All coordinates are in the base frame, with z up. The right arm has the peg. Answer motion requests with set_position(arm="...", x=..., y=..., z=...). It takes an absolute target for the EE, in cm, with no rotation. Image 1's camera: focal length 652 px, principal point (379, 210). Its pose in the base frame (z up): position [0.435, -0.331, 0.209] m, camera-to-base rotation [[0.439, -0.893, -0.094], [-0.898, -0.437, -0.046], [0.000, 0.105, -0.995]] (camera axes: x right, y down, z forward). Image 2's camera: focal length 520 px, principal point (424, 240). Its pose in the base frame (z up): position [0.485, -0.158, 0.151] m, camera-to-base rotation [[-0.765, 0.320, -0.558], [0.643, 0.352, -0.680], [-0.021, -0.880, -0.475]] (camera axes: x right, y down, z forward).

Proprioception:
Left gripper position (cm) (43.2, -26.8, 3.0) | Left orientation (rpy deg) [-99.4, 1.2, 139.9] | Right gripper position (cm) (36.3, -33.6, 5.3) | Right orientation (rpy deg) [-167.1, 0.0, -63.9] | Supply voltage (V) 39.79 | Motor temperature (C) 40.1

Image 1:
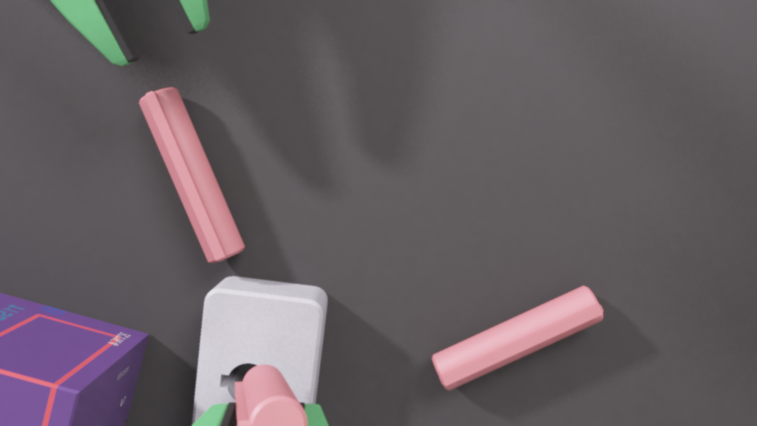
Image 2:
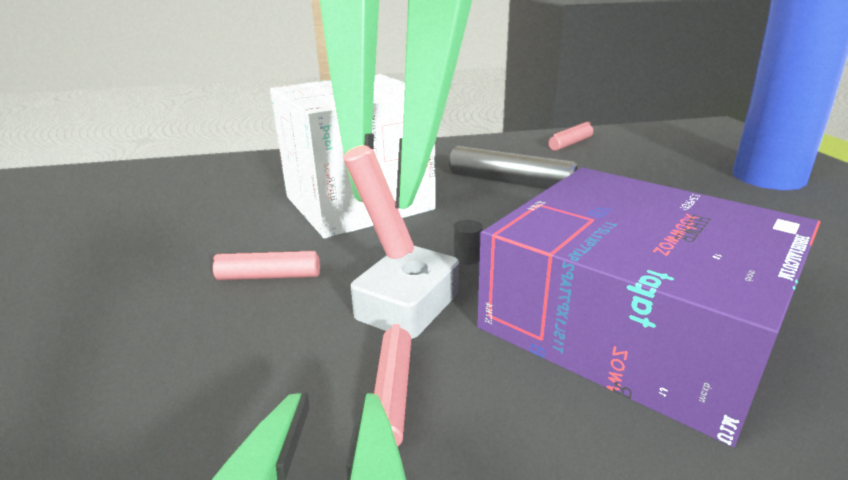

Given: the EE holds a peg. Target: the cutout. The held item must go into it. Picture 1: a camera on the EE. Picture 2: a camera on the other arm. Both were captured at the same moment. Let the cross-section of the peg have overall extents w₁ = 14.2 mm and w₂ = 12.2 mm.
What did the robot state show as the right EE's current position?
(36.3, -33.6, 5.3)

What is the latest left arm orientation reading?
[-99.4, 1.2, 139.9]
